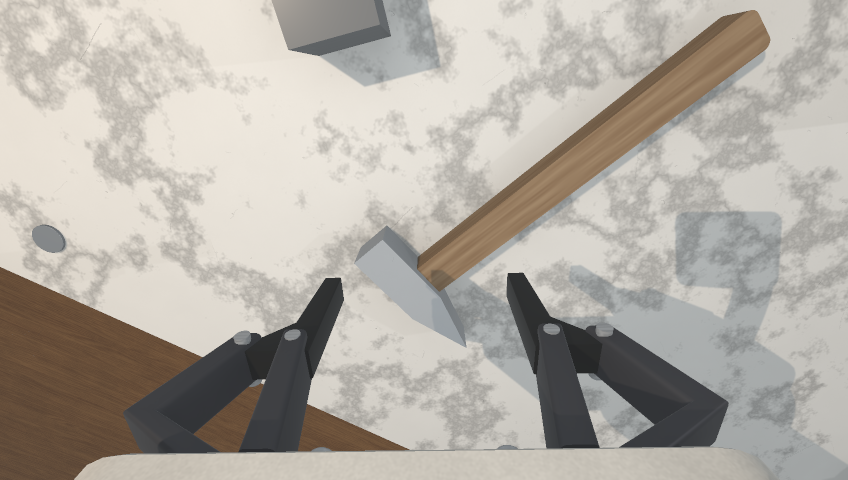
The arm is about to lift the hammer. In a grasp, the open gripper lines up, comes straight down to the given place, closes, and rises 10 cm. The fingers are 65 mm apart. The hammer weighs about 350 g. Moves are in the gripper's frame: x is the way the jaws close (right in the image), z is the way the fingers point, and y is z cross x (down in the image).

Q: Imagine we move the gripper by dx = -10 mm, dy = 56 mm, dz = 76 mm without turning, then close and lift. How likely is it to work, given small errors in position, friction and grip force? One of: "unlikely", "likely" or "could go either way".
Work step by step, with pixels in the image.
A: Open fingertips: (363, 304) and (465, 301)
Their height above the table: 16 mm
Way in: clear.
The fingers overlap it by 8 mm from their tips.
Width at the pads: 31 mm
Once gripped, the pads press on it about 10° from head-on.
Weight: about 350 g
Center of mass: (429, 269), 22 mm horizontally from the middle of where it's gripped
The pads can hold that.
Answer: likely

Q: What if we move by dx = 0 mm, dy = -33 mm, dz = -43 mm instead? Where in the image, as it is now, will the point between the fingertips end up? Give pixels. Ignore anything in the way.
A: (416, 260)

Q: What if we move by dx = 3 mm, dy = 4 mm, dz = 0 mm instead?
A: (431, 296)

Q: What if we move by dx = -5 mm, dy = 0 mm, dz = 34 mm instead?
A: (415, 251)

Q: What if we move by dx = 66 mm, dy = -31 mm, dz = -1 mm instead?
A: (606, 208)
